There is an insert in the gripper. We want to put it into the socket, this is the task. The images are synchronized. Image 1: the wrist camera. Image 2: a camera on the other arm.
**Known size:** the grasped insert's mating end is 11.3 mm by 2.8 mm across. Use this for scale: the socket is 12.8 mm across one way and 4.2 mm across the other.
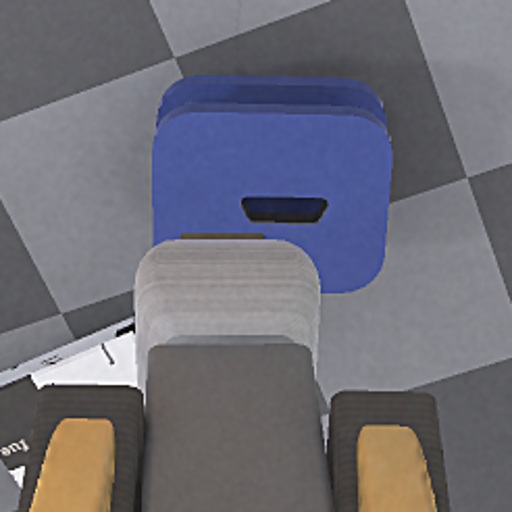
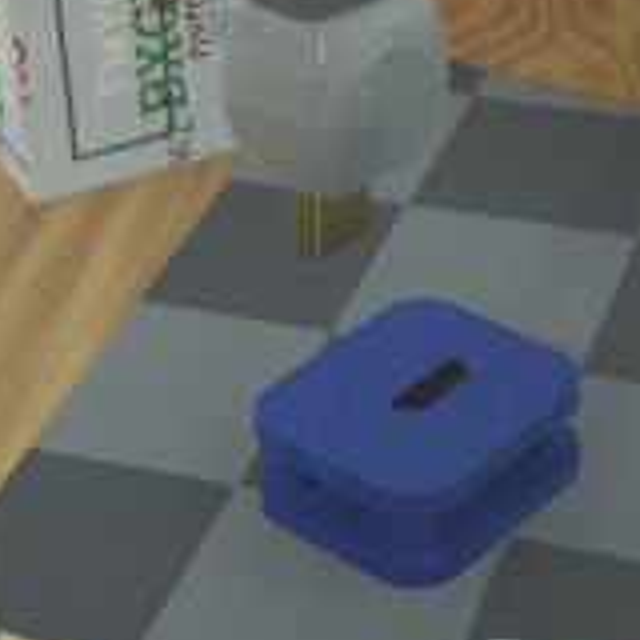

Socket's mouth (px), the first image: x=284, y=210
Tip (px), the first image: x=222, y=241
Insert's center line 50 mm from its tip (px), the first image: x=234, y=478
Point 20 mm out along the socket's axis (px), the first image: x=286, y=278
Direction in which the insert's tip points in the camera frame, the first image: [-0.03, -0.49, 0.87]
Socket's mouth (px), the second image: x=433, y=385
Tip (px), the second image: x=336, y=243
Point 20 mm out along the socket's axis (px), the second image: x=430, y=247
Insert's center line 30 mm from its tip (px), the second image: x=334, y=8
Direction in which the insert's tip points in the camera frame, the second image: [0.00, 0.87, 0.50]
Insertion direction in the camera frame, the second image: [0.03, 0.85, 0.53]
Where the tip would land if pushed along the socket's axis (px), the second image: x=343, y=397
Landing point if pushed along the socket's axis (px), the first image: x=225, y=167
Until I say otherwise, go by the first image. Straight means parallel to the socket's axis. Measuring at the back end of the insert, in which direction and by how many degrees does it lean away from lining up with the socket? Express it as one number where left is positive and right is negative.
-3°
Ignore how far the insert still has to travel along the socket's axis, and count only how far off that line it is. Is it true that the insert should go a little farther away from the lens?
Yes
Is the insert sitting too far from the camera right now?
No
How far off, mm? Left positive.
9 mm
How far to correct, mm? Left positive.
-9 mm
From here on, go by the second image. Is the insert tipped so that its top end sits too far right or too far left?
right
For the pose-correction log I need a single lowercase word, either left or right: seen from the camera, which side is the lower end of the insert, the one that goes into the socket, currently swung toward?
left
